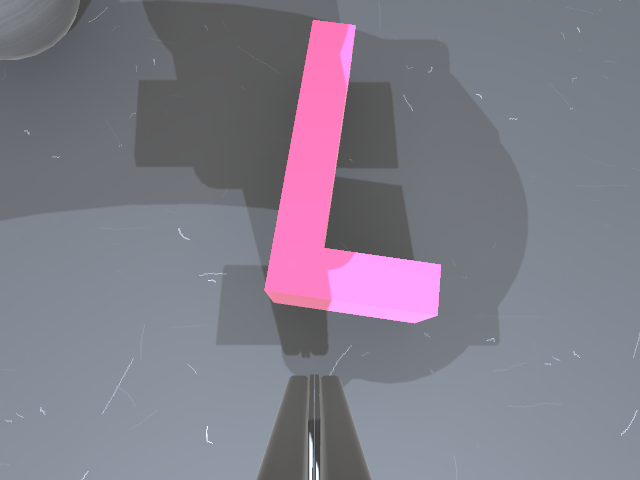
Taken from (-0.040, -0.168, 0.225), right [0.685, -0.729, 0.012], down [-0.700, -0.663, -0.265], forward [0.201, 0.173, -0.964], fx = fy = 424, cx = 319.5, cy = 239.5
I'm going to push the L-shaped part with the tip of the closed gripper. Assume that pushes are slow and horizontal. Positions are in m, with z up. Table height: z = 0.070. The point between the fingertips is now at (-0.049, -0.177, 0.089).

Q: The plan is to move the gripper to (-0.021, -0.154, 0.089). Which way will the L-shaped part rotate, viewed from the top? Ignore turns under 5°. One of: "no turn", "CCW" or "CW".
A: no turn

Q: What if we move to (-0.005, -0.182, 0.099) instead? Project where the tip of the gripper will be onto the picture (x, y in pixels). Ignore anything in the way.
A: (428, 298)
